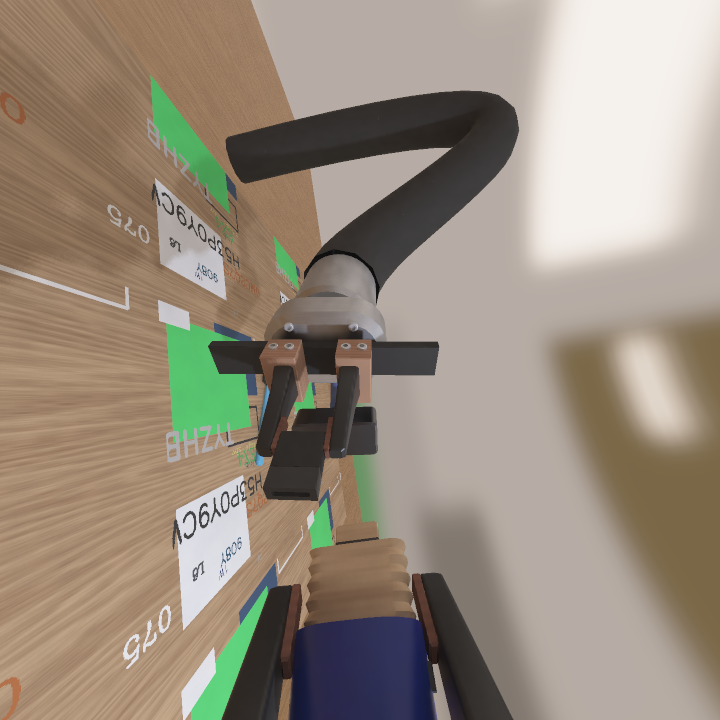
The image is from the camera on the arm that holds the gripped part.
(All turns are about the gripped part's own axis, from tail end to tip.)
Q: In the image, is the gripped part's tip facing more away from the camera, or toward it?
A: away

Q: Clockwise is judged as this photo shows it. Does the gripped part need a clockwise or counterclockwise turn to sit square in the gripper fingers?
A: clockwise

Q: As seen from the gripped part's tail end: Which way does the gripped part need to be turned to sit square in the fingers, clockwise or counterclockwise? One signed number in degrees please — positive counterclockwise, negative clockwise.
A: -10.5

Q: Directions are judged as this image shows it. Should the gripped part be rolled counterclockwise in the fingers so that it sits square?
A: no
